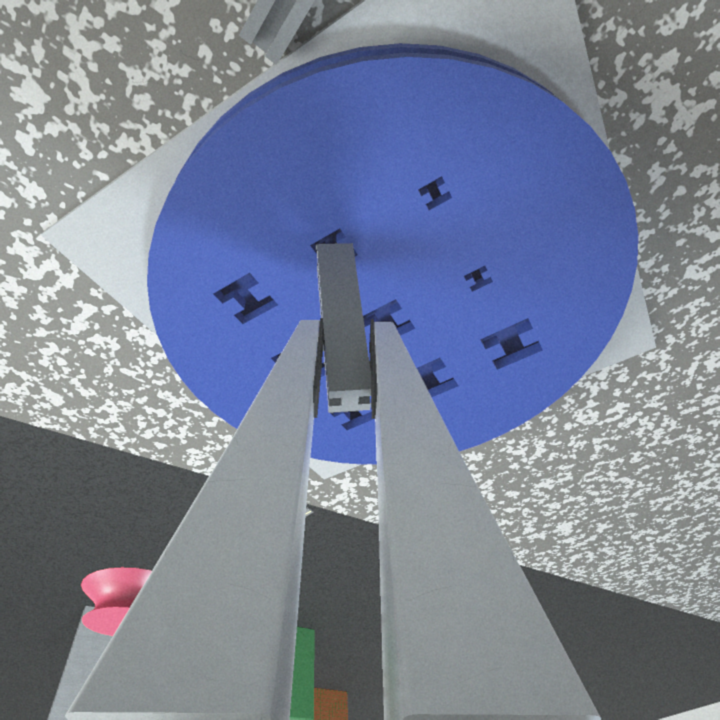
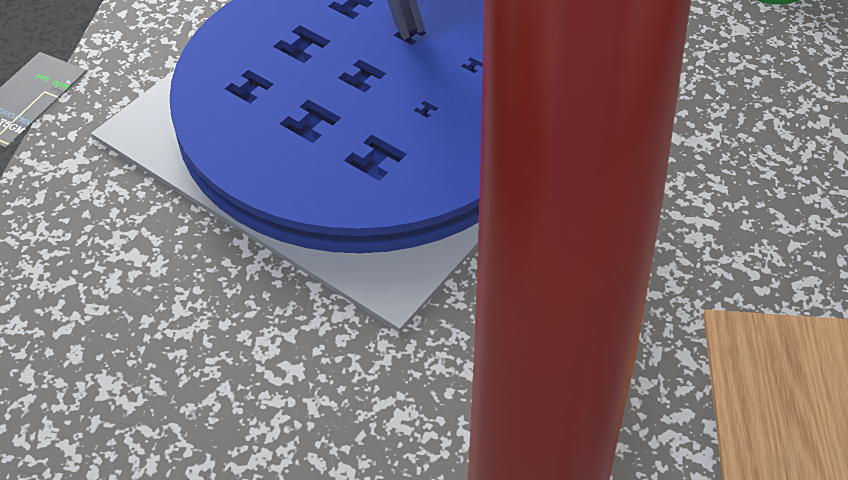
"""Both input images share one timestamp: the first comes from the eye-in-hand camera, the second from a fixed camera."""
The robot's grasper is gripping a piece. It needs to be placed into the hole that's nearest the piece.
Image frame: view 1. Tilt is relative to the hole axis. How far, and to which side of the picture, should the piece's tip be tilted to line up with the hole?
3° to the right
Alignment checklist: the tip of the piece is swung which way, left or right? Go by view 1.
left
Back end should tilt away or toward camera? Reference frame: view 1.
toward
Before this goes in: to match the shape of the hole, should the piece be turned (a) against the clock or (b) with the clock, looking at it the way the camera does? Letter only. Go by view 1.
a
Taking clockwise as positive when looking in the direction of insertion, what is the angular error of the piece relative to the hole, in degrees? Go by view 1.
33°
